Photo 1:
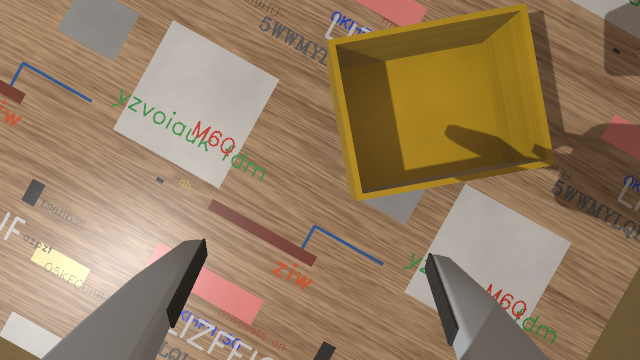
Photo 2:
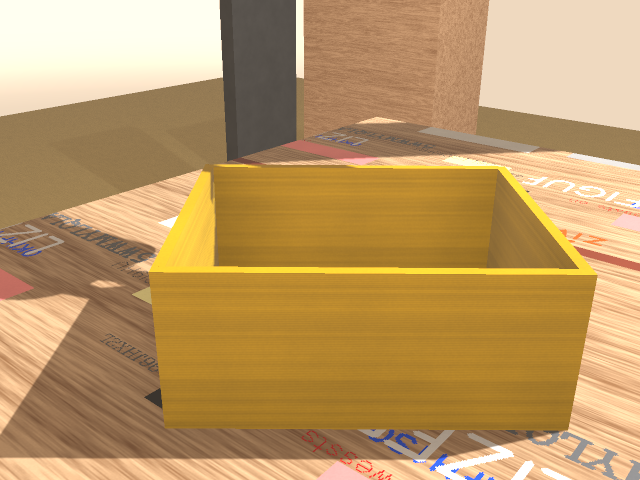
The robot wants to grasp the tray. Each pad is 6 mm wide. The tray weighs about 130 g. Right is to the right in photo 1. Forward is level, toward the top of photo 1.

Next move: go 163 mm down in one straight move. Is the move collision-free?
Yes.
